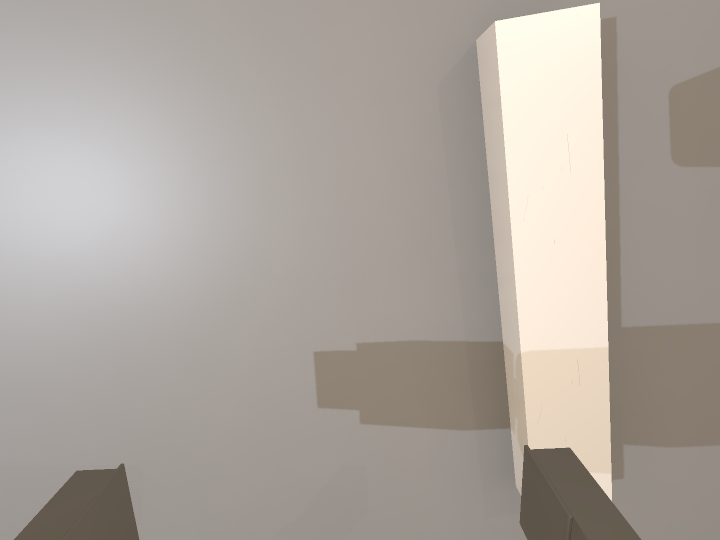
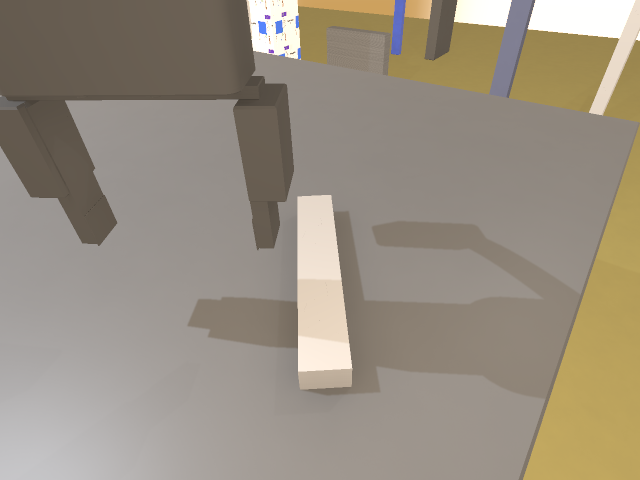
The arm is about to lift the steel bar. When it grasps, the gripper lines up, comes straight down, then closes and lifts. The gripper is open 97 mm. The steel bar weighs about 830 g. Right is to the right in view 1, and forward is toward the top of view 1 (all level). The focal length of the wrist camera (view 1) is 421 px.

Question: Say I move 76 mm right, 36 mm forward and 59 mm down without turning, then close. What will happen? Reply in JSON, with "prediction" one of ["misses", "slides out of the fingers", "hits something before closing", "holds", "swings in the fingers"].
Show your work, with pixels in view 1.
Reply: Open fingertips: [411, 293] and [673, 282]
Their height above the table: 8 mm
Way in: clear.
The fingers overlap it by 11 mm from their tips.
Width at the pads: 33 mm
Once gripped, the pads press on it about 5° from head-on.
Weight: about 830 g
Center of mass: [549, 292], 2 mm horizontally from the middle of where it's gripped
The pads can hold that.
Answer: {"prediction": "holds"}

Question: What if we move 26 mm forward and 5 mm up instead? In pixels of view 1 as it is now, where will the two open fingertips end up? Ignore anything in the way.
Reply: [107, 419] and [540, 399]

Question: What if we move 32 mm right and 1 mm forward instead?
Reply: [263, 496] and [650, 478]
